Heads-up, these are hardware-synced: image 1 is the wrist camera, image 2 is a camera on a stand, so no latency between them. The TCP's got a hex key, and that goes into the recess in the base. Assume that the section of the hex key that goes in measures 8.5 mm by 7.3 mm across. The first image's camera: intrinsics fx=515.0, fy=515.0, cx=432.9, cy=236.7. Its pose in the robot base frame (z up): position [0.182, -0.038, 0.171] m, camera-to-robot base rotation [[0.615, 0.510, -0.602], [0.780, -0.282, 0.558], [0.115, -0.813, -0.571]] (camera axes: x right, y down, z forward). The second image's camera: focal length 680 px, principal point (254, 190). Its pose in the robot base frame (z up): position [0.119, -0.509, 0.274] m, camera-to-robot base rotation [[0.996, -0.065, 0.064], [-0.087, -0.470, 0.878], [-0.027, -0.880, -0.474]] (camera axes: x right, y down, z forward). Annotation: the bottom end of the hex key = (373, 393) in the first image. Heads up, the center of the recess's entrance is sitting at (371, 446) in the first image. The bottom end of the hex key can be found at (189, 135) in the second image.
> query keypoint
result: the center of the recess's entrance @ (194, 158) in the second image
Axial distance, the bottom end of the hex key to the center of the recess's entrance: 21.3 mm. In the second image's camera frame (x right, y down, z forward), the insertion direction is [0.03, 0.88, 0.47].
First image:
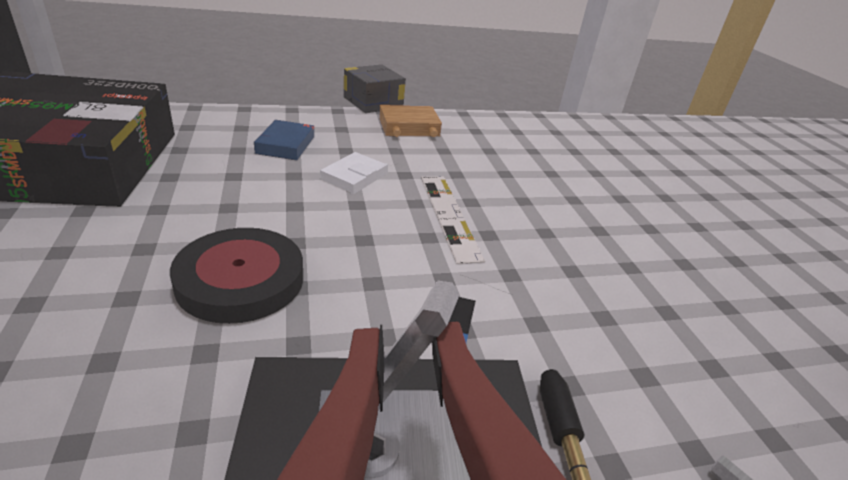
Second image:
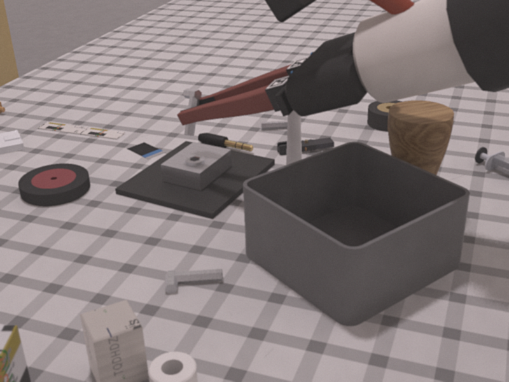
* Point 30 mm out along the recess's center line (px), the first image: (376, 383)
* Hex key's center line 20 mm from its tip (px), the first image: (406, 350)
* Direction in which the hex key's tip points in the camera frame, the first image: [-0.52, 0.73, 0.44]
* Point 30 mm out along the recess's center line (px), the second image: (192, 126)
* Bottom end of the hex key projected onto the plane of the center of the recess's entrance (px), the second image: (190, 158)
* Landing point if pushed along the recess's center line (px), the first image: (369, 436)
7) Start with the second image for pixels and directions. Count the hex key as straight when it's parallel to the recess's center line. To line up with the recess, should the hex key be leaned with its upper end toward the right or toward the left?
Its upper end should be leaned toward the left.
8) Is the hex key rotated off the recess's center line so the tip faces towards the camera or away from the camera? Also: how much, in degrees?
22° towards
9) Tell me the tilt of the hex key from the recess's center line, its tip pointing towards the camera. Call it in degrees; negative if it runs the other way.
22
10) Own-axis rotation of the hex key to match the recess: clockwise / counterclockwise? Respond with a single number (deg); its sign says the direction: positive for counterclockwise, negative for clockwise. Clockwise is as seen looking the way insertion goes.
22
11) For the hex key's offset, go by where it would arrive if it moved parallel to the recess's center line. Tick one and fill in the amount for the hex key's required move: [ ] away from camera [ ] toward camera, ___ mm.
Toward camera, 1.4 mm
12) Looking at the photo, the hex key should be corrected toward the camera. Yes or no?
Yes
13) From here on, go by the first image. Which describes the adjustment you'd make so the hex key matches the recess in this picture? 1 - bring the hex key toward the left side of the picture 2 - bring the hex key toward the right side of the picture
2
